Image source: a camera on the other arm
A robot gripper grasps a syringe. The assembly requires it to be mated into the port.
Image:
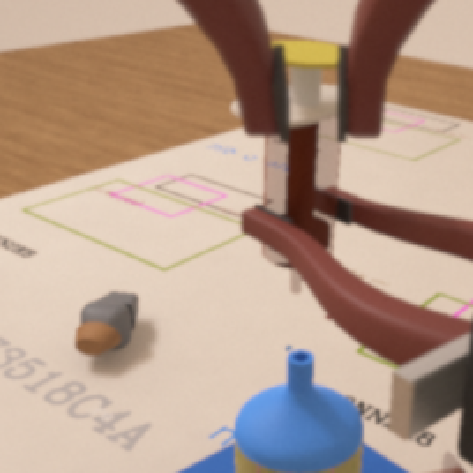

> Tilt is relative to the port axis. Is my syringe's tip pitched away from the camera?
Yes.
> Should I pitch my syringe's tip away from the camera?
No.
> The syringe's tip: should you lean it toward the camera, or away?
toward
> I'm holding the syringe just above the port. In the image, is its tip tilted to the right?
No
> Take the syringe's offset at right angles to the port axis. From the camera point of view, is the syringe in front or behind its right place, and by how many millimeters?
In front, 3 mm
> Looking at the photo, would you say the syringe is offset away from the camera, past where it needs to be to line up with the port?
No
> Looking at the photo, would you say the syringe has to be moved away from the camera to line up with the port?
Yes
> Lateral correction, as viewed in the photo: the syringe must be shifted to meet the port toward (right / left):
Right
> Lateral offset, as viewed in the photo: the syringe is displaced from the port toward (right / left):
Left
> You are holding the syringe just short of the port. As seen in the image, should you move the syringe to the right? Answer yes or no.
Yes
